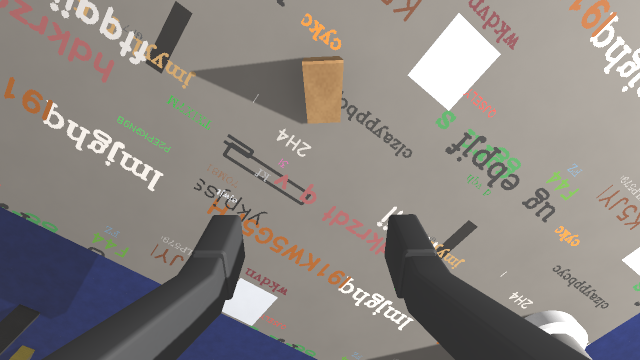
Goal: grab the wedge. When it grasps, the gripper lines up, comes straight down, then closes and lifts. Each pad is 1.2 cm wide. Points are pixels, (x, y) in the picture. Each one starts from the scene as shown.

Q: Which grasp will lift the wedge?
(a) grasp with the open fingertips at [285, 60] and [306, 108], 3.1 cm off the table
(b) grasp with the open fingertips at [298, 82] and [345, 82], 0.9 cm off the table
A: (b)

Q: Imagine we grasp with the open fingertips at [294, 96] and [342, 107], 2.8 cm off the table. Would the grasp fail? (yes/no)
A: yes

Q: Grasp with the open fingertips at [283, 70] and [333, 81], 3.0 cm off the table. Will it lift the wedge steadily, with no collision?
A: No.

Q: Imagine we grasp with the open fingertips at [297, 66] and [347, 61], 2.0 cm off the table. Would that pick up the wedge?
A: Yes.

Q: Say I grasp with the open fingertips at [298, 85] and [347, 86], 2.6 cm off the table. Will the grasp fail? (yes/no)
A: no

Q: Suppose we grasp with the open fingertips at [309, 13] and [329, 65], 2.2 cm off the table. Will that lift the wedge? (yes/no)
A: no

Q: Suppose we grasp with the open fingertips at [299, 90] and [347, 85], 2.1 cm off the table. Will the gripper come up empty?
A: No.

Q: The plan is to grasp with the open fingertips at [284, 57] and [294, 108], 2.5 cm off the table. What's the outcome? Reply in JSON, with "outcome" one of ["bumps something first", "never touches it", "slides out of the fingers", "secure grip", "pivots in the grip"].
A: {"outcome": "never touches it"}

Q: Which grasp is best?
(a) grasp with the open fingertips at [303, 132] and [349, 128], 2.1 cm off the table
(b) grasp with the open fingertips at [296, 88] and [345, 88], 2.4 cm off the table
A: (b)
